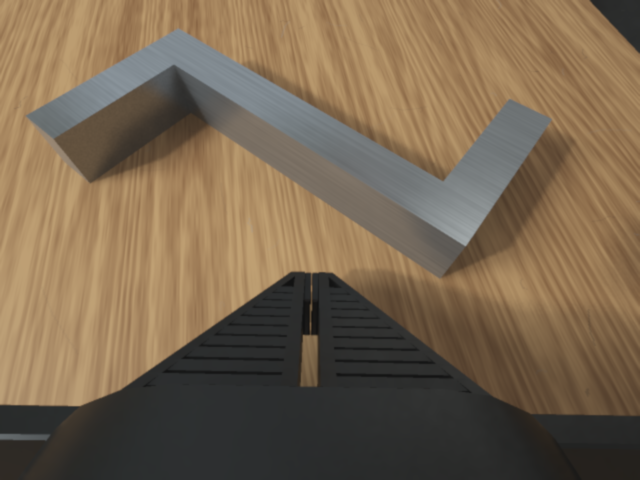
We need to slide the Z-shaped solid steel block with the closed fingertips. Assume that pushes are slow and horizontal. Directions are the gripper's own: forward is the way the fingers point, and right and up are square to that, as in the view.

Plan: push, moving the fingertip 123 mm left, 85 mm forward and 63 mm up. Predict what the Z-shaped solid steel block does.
It slides, and turns clockwise by about 20° (seen from above).
